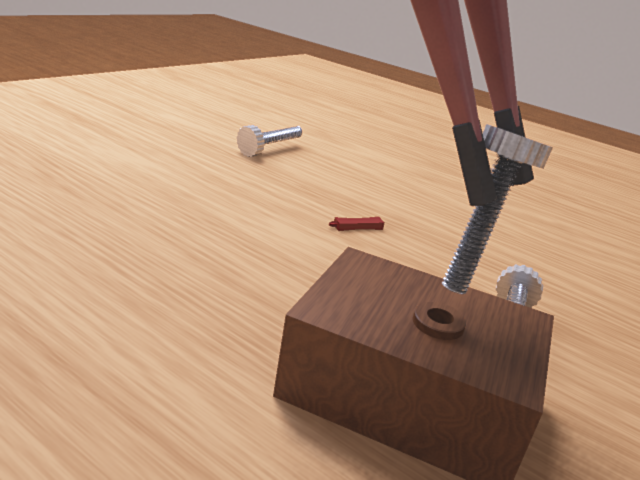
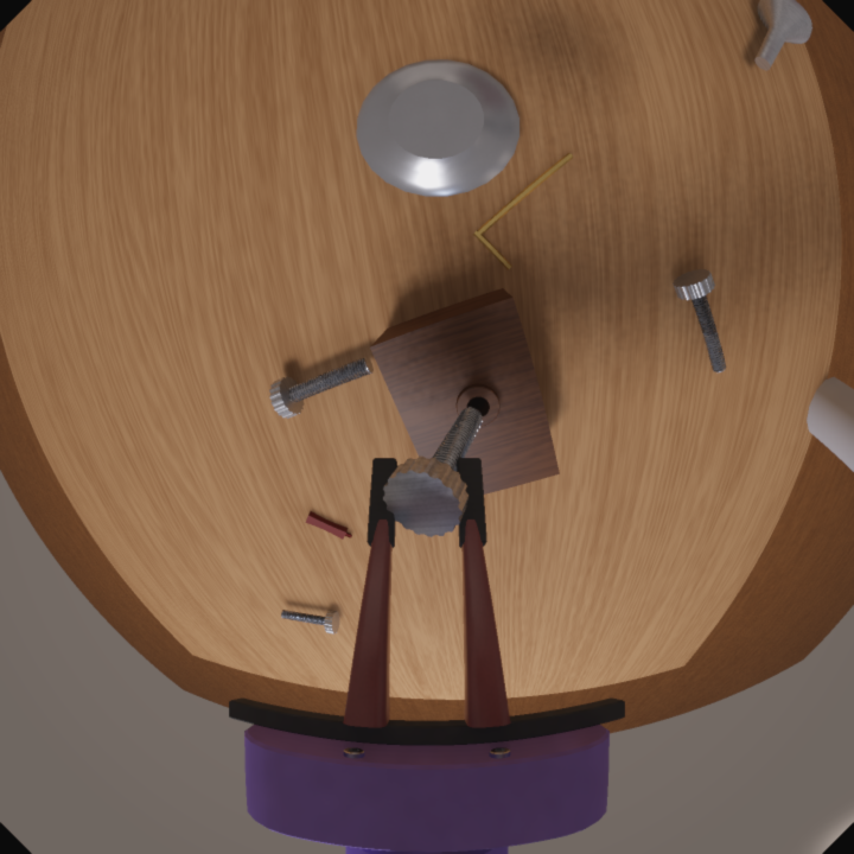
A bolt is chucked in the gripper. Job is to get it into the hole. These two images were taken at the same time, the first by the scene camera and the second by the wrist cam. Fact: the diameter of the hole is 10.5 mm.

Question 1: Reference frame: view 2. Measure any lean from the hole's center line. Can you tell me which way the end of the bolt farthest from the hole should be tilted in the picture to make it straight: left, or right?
Right
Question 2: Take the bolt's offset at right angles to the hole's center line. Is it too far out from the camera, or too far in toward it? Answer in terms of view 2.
Too far in toward the camera, 0.7 mm.
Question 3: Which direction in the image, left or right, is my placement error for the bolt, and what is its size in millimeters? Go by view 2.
Left, 3.3 mm
